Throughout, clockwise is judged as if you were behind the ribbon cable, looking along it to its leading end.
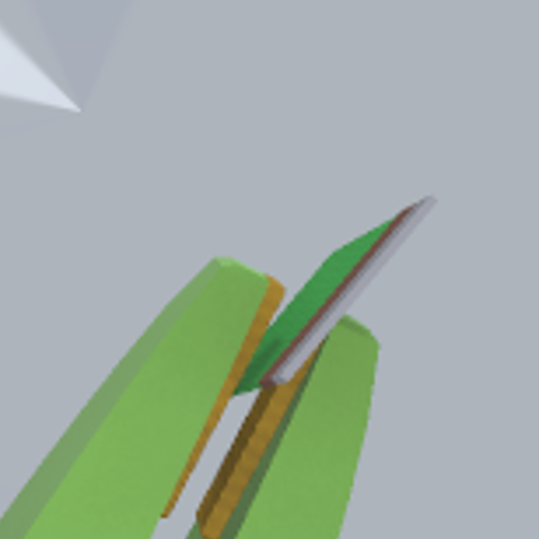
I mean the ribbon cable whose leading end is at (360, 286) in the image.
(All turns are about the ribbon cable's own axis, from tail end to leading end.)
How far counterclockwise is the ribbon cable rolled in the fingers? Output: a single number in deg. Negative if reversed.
15

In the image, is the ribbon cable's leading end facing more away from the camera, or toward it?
toward
